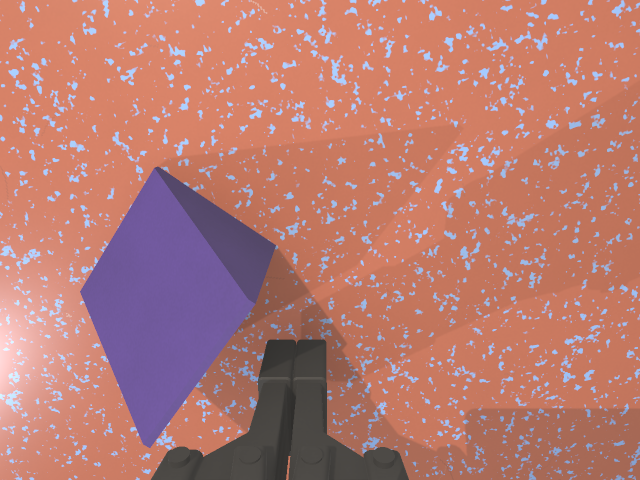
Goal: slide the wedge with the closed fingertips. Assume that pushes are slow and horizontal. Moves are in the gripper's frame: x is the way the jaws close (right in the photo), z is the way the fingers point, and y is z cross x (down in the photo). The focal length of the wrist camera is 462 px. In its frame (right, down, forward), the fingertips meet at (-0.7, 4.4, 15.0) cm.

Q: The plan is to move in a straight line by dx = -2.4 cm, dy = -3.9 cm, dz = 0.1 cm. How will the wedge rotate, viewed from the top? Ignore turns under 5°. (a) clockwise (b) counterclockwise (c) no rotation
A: b

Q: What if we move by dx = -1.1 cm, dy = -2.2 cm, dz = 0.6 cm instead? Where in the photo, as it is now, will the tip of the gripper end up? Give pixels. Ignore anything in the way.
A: (262, 306)

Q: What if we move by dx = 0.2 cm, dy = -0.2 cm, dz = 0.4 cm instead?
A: (304, 363)
